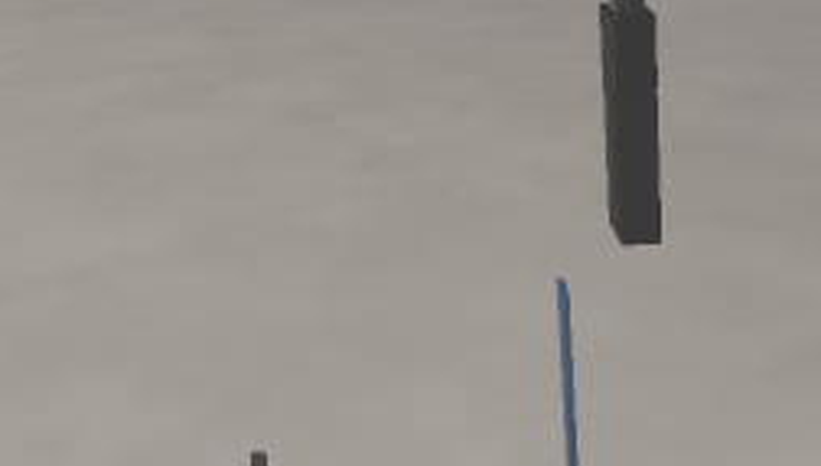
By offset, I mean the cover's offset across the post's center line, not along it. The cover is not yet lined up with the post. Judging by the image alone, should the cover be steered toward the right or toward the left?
Toward the left
